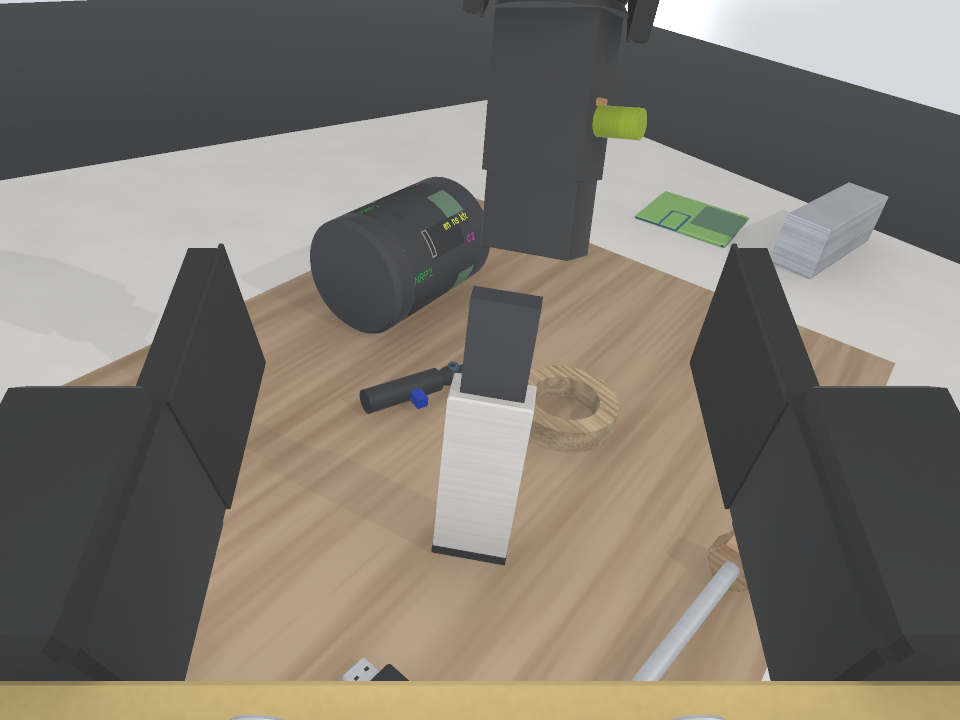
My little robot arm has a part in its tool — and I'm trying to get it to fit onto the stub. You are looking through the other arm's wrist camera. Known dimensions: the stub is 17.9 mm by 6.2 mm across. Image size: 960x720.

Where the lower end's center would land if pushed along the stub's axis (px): [524, 303]
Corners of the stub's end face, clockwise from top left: [473, 285], [543, 296], [541, 309], [470, 297]
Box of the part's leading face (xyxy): [479, 241, 588, 261]
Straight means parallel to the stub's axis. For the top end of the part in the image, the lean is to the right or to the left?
left
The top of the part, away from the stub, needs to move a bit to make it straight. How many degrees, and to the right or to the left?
3° to the right
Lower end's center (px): [533, 250]
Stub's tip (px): [507, 297]
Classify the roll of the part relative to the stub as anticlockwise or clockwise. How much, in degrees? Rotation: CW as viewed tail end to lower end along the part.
25° clockwise
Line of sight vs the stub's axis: 59°
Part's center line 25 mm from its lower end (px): [545, 140]
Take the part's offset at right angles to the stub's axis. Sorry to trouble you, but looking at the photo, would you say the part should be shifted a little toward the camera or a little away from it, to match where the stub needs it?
away
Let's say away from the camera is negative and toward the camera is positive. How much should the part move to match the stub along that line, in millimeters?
-2 mm
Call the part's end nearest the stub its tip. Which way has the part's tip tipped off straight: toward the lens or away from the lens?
Toward the lens, by 18°.
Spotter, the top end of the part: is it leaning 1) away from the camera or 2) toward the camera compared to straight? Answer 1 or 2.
1
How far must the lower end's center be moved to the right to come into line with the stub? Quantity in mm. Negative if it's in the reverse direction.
-5
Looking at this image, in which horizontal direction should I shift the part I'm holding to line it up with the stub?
To the left.
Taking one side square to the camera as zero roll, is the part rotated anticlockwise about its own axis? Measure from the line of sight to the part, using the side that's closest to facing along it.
No
